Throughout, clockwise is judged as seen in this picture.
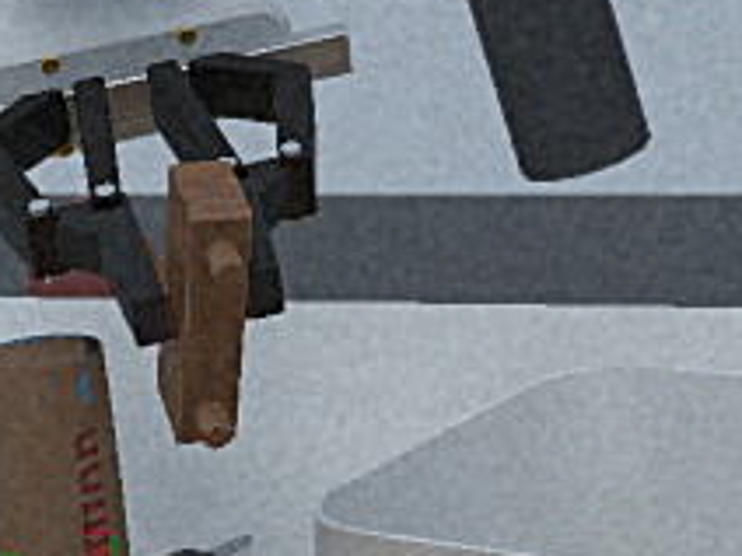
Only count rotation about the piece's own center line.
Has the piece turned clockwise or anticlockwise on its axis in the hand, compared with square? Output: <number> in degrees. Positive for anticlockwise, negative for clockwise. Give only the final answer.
-10
